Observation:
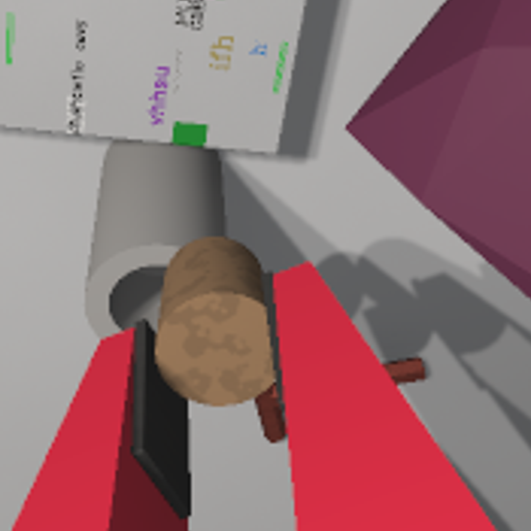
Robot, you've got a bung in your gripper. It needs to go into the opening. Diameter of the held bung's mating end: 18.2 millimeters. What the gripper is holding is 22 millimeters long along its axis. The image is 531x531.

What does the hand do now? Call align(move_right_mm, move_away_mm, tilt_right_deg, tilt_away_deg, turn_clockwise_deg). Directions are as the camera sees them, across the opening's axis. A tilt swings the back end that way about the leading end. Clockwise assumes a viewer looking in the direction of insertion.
align(-10.0, 15.6, -1, 10, 0)
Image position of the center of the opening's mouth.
[157, 305]
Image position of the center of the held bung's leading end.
[213, 281]
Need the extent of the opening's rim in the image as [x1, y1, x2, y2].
[108, 265, 207, 343]
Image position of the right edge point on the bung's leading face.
[263, 281]
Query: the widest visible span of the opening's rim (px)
99
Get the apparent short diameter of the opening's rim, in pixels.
78
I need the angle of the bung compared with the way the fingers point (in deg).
12
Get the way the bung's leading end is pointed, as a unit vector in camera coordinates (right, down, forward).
[0.00, -0.37, 0.93]
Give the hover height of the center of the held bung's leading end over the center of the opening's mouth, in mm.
13.5
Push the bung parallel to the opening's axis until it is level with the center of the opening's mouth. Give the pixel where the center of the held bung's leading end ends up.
[211, 236]
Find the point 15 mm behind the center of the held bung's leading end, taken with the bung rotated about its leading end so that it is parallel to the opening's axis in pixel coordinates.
[216, 340]
